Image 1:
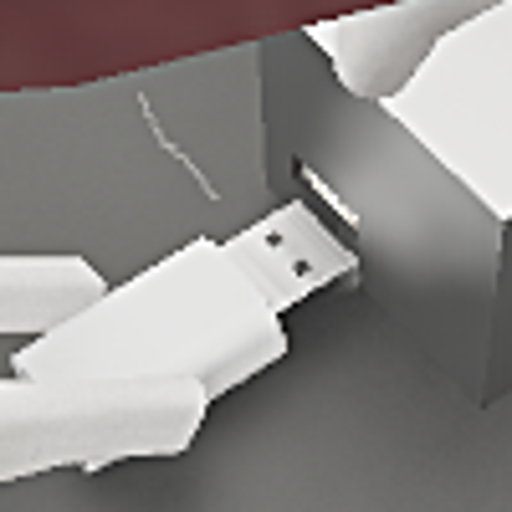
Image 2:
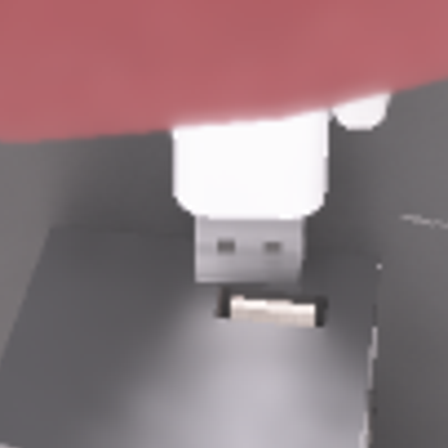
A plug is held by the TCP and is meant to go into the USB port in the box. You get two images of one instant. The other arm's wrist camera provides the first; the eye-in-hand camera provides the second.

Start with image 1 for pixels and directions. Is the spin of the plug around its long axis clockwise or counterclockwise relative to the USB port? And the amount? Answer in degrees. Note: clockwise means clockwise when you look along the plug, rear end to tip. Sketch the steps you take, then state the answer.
Across its tip, its midline runs from (299, 210) to (361, 272)
Matched to the USB port, that would run from (298, 207) to (361, 275)
So it's rolled about 7° counterclockwise
So: Counterclockwise, 7°

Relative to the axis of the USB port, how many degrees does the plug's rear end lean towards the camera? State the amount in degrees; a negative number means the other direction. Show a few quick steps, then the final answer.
If it were straight, the plug would be seen about 69° from end-on
It's seen about 71° from end-on
Its rear end leans 71 - 69 = 2° away from the camera, so its tip points towards the camera
So: -2

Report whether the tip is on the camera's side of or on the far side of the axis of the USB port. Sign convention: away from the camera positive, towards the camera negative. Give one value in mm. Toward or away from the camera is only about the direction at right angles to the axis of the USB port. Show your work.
Image 1: tip at (329, 241), USB port at (323, 197)
Image 2: tip at (249, 270), USB port at (272, 307)
Let g be the gap along the axis, d the offset away from image 1's camera, and s the offset downward in image 1
s ≈ 4.6 mm
In image 1 it looks 2.1 mm out along the axis: 0.93 g + 0.36 d = 2.1
In image 2 it looks -2.6 mm across the axis (right is positive): 0.61 d - 0.79 s = -2.6
Solving: g = 1.6 mm, d = 1.7 mm
So: 1.7

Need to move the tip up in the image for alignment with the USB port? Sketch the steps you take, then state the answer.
Tip at (329, 241), USB port at (323, 197)
Gap along the axis ≈ 1.7 mm
Pushed straight in, it lands at (340, 233)
Its miss has a component of 40.1 px down in the image
Scale that way ≈ 8.73 px/mm
Offset = 40.1 / 8.73 = 4.6 mm
So: Yes

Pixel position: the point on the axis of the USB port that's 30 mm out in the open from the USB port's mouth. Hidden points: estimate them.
(107, 332)

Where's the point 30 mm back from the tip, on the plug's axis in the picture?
(111, 376)

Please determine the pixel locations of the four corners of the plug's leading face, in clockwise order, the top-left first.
(297, 198), (359, 259), (362, 284), (300, 223)

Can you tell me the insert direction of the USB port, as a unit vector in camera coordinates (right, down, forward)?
[0.83, -0.49, 0.28]

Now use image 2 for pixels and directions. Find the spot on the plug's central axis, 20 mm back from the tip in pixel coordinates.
(251, 131)

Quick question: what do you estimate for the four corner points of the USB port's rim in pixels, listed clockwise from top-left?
(221, 286), (329, 296), (324, 328), (214, 317)

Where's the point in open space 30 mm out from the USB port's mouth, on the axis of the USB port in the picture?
(272, 94)

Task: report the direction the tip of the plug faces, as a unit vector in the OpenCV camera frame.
[-0.04, 0.77, 0.64]

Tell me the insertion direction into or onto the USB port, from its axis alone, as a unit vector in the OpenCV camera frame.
[-0.02, 0.76, 0.65]

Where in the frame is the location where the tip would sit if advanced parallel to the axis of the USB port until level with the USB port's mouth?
(249, 280)

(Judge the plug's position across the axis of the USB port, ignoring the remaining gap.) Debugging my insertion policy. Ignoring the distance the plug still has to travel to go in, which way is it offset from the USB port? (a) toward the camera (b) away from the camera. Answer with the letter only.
b

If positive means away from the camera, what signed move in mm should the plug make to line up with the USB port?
-4.2 mm

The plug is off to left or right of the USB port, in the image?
Left
